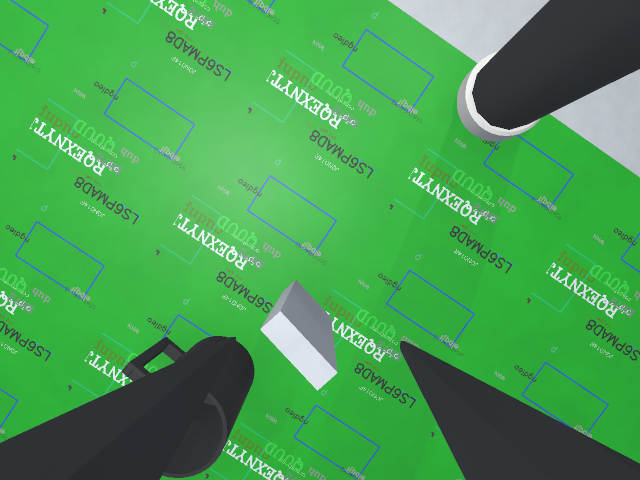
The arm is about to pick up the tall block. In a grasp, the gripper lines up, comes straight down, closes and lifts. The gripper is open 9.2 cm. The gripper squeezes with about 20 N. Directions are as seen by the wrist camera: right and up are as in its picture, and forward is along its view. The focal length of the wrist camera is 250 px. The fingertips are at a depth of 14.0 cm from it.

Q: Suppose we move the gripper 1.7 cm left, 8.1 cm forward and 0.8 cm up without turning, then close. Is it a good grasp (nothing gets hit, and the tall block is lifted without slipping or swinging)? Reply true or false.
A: false

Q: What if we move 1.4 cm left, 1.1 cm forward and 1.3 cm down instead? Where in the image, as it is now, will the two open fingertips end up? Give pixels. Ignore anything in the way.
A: (219, 355) and (371, 359)

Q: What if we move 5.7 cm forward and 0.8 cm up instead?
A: (260, 301) and (376, 304)
